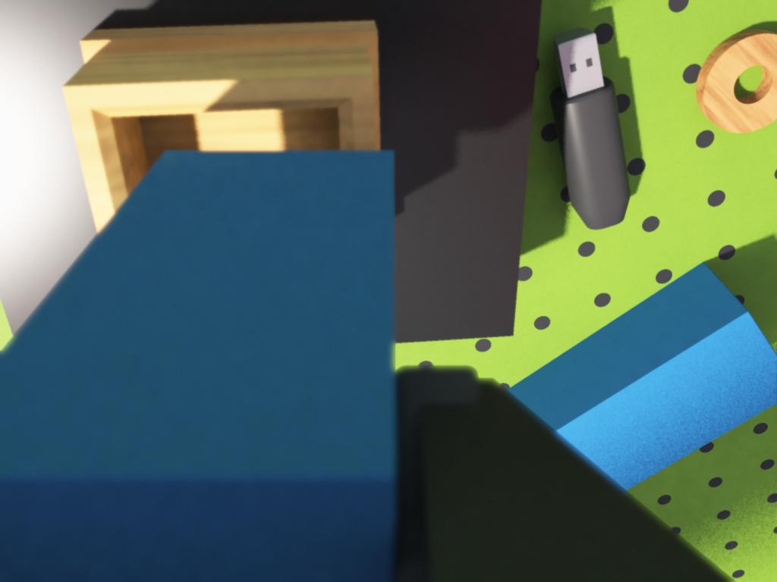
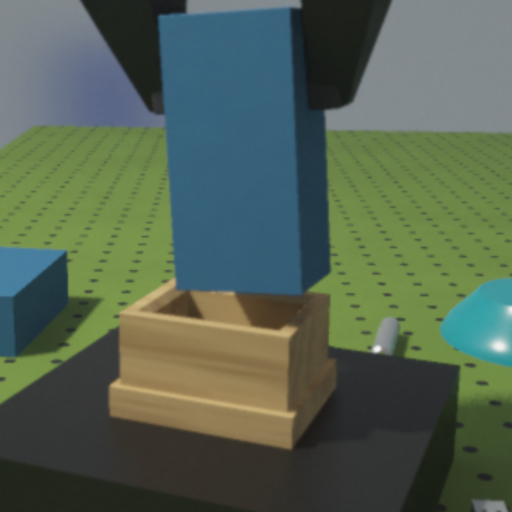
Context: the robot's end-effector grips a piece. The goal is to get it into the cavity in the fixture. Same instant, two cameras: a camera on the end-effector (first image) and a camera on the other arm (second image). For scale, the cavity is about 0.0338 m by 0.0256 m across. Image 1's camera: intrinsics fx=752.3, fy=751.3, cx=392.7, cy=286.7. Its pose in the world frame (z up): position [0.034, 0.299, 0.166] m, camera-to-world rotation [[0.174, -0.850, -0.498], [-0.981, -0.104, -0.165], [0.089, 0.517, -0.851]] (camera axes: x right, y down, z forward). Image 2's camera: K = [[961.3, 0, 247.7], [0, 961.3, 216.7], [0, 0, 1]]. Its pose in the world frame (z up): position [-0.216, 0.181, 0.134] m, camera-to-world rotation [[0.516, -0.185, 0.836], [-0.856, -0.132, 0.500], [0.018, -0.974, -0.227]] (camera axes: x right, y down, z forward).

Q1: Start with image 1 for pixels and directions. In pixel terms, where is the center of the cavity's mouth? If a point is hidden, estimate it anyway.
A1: x=235, y=195

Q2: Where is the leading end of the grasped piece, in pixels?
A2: x=285, y=227

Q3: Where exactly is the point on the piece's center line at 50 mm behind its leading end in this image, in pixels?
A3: x=217, y=452

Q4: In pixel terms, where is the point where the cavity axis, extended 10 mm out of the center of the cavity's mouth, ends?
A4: x=229, y=224

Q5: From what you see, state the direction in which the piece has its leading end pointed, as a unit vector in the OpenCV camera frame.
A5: [0.00, -0.48, 0.88]

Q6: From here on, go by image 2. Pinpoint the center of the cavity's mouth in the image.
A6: x=228, y=303

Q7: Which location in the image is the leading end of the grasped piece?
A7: x=255, y=281

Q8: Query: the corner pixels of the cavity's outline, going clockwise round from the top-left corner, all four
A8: x=147, y=309, x=188, y=282, x=306, y=297, x=275, y=327

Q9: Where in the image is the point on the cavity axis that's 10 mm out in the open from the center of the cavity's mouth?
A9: x=229, y=265

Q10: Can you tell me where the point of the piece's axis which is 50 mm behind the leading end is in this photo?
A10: x=245, y=80

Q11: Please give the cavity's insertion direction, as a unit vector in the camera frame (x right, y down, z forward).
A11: [-0.02, 0.97, 0.23]

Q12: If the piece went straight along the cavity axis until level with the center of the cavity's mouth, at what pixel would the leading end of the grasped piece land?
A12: x=254, y=309

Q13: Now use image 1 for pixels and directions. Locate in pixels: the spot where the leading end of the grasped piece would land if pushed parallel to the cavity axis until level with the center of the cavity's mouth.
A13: x=287, y=206

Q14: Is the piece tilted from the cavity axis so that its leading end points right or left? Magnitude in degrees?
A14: right, 5°

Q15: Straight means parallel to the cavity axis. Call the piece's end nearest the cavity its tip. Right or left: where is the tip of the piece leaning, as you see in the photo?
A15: right

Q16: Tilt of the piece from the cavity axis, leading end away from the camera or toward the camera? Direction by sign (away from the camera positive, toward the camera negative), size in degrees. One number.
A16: 1

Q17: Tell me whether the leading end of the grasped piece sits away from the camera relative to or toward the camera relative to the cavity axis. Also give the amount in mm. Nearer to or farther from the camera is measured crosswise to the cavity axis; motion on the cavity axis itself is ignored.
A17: away, 0.5 mm

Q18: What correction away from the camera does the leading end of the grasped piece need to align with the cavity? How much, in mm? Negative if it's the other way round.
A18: -0.5

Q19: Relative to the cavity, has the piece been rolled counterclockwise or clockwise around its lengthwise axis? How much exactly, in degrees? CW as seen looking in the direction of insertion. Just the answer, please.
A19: clockwise, 1°

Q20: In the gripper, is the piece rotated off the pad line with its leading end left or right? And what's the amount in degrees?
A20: 0°

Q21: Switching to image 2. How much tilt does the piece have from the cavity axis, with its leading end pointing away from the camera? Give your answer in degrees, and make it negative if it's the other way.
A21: -4

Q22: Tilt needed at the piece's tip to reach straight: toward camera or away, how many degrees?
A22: Away, 4°
